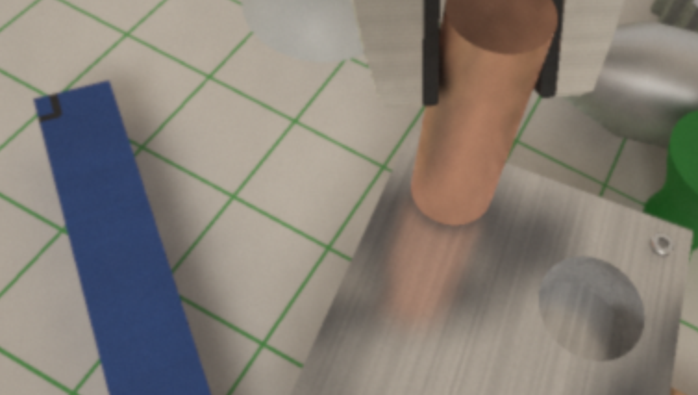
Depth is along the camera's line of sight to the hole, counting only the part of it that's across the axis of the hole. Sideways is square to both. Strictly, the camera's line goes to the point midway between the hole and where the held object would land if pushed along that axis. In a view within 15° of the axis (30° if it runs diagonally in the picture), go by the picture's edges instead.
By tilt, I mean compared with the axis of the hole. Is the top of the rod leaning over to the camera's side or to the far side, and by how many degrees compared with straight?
To the camera's side, 2 degrees.
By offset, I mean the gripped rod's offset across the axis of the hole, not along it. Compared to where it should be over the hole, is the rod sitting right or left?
left
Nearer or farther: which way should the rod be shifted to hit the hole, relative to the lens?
Nearer
